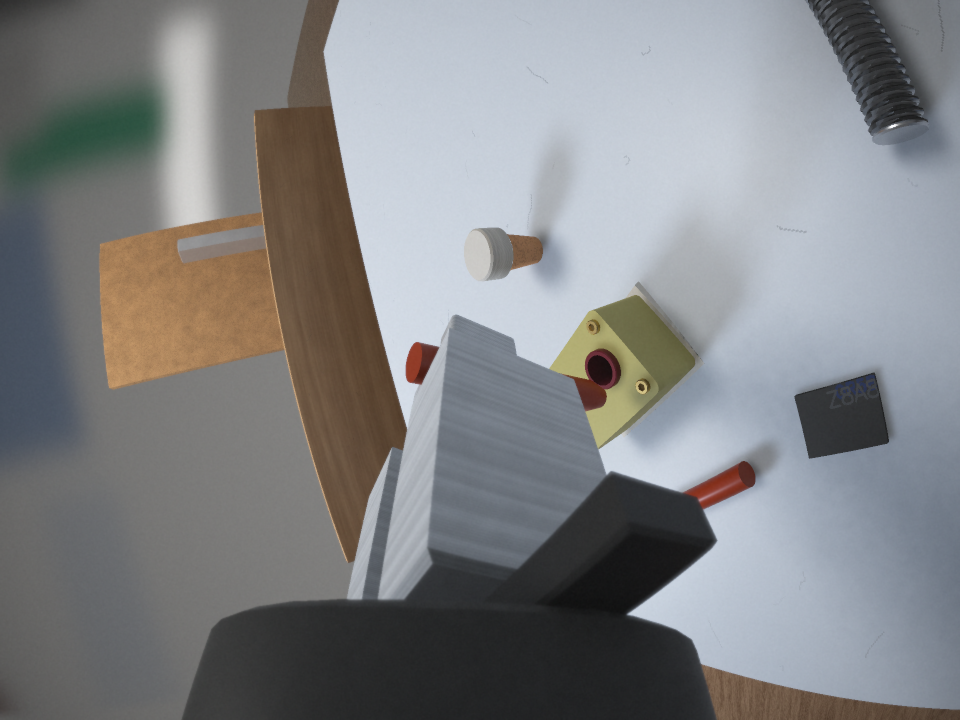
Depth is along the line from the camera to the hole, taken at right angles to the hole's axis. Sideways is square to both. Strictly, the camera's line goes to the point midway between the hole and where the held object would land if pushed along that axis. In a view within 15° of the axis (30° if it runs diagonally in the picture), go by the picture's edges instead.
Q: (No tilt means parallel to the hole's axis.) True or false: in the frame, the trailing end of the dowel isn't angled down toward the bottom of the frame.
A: True

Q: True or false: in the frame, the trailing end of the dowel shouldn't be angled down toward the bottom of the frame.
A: False

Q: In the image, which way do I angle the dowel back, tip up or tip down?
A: Tip up

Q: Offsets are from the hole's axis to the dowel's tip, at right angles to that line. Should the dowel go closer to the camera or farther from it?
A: Farther

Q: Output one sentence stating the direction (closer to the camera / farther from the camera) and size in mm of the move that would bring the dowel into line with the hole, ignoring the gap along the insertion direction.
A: Move it 4.2 mm farther from the camera.

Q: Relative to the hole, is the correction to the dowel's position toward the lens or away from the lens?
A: Away from the lens

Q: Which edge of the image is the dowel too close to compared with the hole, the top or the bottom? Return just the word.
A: bottom
